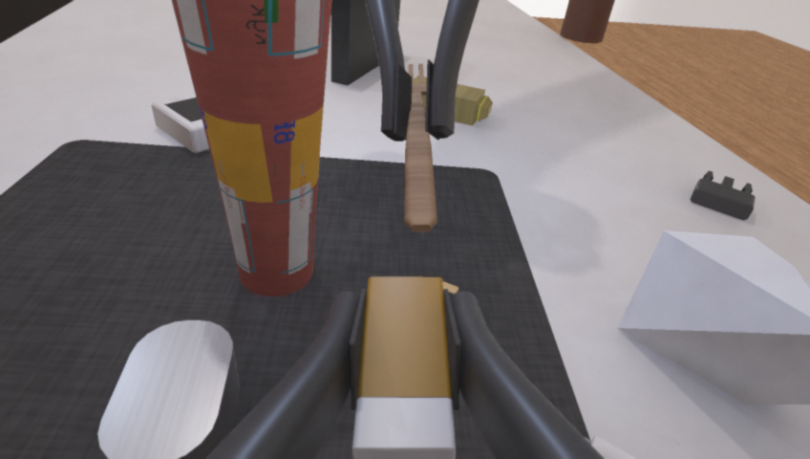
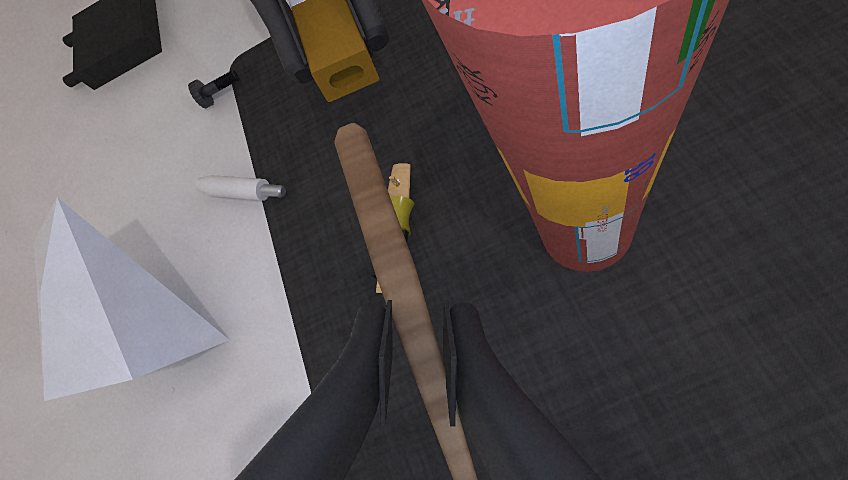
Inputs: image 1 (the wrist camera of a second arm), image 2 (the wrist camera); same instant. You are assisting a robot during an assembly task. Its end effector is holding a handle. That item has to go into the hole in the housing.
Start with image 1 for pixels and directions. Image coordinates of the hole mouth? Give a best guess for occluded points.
(405, 296)
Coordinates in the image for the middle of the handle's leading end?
(421, 228)
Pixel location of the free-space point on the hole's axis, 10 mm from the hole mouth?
(405, 271)
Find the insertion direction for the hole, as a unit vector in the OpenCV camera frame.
[-0.01, 0.62, -0.78]
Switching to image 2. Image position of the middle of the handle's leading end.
(347, 128)
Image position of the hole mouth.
(346, 76)
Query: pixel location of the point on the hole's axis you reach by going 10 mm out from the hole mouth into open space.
(353, 97)
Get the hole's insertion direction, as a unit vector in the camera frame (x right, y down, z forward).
[-0.31, -0.82, 0.48]
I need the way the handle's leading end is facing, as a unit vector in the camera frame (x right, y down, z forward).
[-0.31, -0.82, 0.48]
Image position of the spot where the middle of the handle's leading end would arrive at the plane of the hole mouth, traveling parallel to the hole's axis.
(329, 74)
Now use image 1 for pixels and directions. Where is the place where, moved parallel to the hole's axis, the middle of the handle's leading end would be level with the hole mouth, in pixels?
(422, 285)
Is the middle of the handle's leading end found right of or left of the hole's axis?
Right
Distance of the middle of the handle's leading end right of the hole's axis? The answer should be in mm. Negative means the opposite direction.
+4.8
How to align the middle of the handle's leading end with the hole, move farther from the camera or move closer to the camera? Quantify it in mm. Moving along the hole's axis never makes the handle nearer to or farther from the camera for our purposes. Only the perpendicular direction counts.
4.0 mm farther
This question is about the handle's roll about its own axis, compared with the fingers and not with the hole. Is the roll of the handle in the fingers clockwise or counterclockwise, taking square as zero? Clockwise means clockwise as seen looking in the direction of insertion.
Counterclockwise
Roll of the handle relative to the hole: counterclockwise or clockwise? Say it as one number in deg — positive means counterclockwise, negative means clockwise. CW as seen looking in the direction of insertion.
-1
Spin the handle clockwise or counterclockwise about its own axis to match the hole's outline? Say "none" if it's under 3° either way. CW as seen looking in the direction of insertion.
none
